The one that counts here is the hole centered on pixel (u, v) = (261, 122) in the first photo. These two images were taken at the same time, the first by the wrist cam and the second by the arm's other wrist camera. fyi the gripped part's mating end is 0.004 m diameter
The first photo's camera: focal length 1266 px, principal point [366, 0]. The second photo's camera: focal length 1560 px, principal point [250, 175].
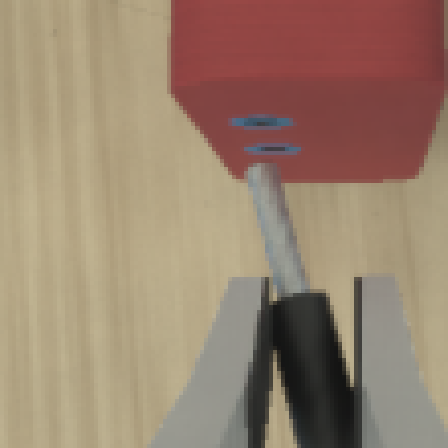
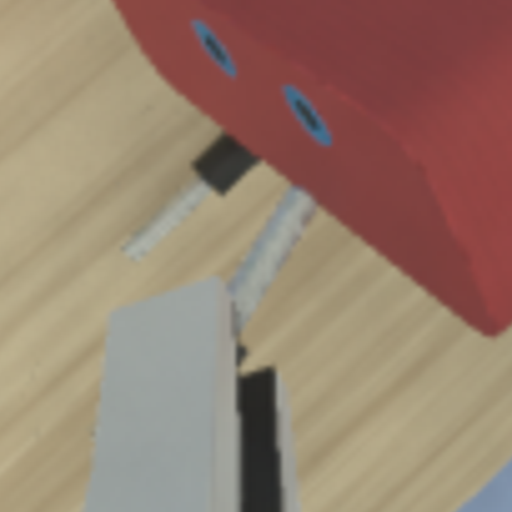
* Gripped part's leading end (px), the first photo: [260, 165]
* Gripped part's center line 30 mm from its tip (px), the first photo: [322, 405]
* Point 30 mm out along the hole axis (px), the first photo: [259, 356]
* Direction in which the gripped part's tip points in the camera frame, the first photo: [-0.27, -0.84, 0.47]
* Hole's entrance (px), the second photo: [307, 115]
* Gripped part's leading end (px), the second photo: [306, 192]
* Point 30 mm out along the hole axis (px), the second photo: [96, 273]
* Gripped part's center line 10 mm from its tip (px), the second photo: [257, 269]
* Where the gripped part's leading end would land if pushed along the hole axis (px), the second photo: [357, 153]
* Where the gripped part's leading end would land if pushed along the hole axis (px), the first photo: [261, 108]
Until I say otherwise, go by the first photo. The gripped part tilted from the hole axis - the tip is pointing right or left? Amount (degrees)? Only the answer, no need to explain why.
Left, 14°
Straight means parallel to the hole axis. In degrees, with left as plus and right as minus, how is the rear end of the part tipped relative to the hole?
-14°
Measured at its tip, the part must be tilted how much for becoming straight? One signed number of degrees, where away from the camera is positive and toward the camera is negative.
-15°
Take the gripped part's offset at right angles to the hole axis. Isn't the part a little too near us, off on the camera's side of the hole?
Yes
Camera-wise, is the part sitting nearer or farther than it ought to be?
nearer
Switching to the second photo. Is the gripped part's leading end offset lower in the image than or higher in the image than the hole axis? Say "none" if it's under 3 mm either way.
Lower
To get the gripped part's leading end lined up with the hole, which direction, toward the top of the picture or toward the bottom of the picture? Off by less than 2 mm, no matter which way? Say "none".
Up
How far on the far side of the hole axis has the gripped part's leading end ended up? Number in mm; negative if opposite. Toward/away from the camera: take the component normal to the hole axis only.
-7.6
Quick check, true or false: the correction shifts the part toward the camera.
False
